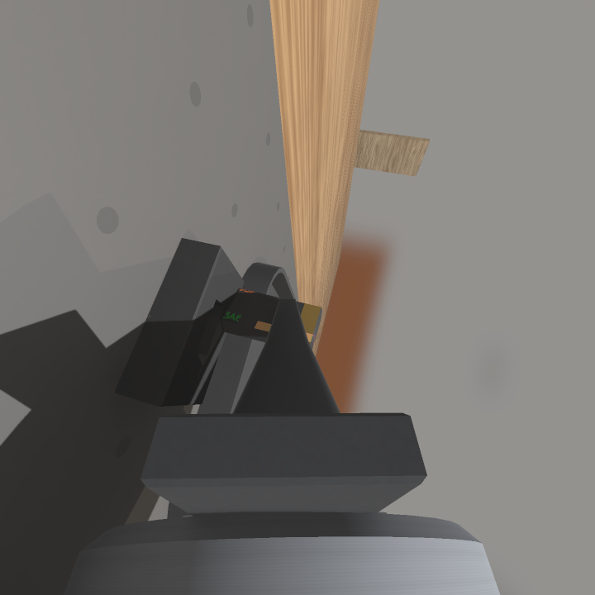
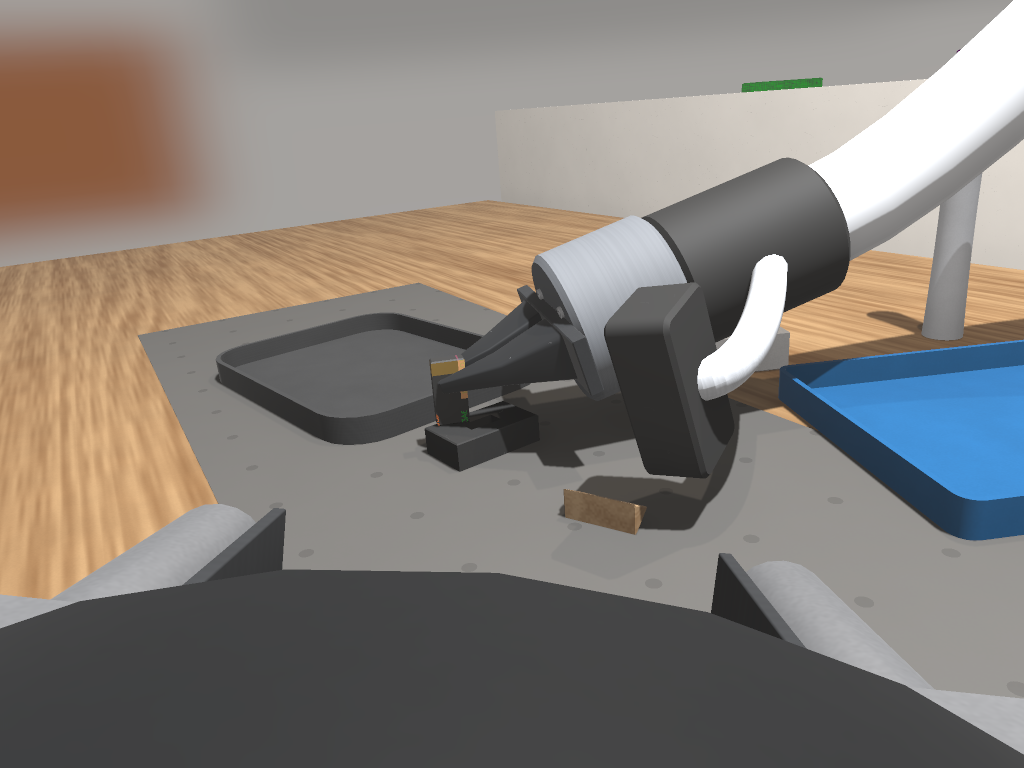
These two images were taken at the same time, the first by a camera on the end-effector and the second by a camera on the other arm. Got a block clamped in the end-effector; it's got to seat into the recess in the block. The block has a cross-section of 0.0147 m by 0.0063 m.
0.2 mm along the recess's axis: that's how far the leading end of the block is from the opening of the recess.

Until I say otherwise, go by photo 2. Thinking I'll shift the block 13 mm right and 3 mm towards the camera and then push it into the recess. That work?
No. Twist the block 25.1° counterclockwise, as seen from its tail end. Then make that move, and slide it straight in.
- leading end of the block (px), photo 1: (231, 309)
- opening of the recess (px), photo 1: (211, 327)
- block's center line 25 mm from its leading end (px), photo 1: (302, 326)
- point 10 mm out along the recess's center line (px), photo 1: (242, 335)
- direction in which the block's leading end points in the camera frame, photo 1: [-0.96, -0.22, 0.17]
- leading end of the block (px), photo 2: (452, 421)
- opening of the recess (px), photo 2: (481, 422)
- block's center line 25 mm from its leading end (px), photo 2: (447, 369)
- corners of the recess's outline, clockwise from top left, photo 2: (461, 424), (490, 414), (501, 419), (471, 429)
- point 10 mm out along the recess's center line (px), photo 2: (479, 401)
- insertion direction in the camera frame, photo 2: [0.07, 0.94, 0.34]
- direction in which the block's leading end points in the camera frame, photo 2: [0.06, 0.93, 0.35]
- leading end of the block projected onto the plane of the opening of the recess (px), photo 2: (452, 422)
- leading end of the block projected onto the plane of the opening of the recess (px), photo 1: (230, 309)
